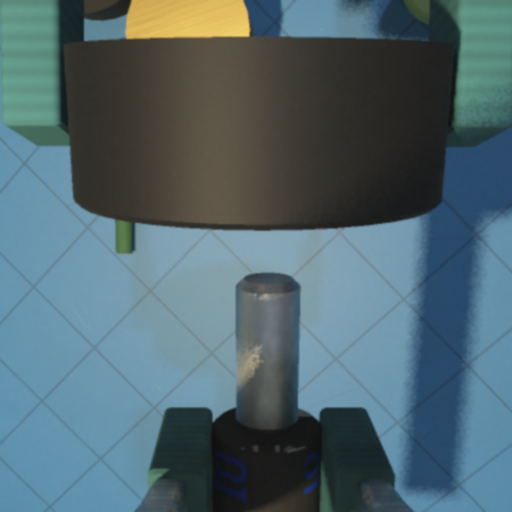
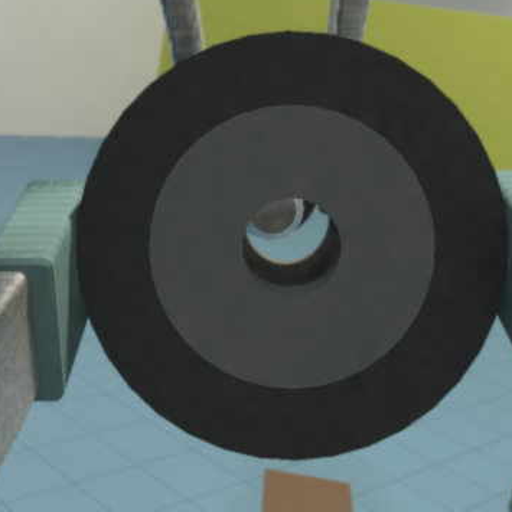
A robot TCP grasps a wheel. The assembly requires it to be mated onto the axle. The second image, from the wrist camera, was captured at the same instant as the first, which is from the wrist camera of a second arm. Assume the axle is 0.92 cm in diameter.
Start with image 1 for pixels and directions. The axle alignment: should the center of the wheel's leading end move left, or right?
right
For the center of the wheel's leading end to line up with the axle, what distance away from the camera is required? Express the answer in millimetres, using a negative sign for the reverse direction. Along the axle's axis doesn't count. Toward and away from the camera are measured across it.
+0.5
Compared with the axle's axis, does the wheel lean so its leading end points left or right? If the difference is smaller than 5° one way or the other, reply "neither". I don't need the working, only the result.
neither
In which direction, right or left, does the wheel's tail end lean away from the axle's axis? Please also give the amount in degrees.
0°
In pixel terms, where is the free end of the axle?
(268, 278)
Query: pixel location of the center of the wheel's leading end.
(256, 199)
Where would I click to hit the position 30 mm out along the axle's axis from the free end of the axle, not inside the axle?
(270, 53)
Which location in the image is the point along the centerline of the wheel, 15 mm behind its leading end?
(257, 84)
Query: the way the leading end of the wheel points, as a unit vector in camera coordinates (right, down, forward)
[0.00, 0.95, 0.30]
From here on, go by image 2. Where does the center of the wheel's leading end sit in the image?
(286, 219)
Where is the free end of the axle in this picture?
(271, 209)
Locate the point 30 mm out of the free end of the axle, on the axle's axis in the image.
(277, 250)
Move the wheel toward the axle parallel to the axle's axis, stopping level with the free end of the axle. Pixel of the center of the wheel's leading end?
(283, 206)
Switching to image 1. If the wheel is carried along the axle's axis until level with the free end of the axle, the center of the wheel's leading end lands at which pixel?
(256, 279)
